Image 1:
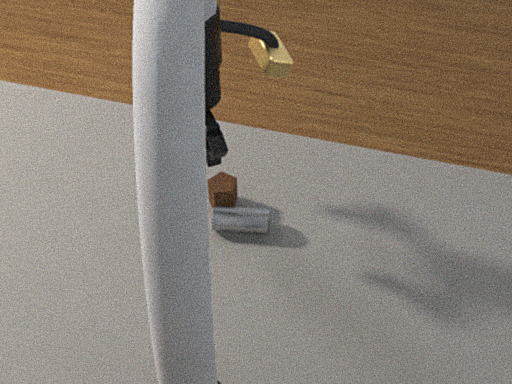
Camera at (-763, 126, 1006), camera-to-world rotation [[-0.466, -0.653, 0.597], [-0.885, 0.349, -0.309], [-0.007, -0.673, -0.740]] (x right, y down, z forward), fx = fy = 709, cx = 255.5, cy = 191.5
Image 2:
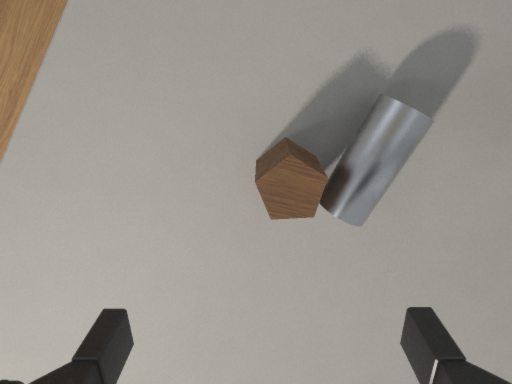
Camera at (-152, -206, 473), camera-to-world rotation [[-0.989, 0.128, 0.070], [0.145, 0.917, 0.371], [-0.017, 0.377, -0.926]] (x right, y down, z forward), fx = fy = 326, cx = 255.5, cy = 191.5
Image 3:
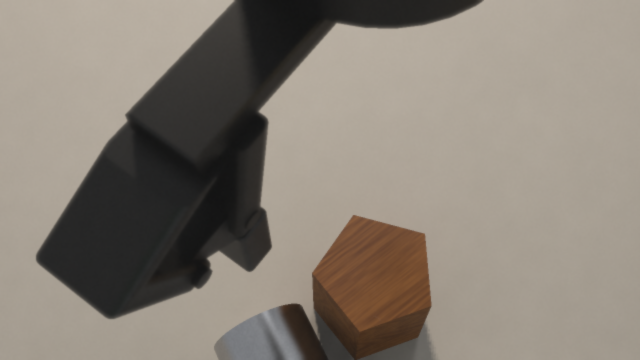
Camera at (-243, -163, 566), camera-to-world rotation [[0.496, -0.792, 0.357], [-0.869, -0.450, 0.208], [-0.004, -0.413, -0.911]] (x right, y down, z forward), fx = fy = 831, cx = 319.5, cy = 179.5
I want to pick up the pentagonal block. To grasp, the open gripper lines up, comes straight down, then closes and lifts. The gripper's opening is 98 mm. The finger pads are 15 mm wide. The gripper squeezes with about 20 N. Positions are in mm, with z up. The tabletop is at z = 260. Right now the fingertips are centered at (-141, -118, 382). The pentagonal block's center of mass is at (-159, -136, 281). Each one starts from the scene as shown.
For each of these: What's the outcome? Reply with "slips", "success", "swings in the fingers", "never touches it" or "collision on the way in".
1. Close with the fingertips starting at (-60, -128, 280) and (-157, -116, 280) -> collision on the way in
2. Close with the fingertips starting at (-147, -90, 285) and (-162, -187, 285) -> success
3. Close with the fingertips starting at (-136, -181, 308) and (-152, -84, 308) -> never touches it
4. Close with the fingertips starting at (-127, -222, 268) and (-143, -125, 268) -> collision on the way in
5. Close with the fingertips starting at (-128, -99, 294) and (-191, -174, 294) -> success
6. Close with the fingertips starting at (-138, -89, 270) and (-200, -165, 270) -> collision on the way in
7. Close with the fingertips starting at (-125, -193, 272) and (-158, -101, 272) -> success
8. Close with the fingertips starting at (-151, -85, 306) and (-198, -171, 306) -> never touches it
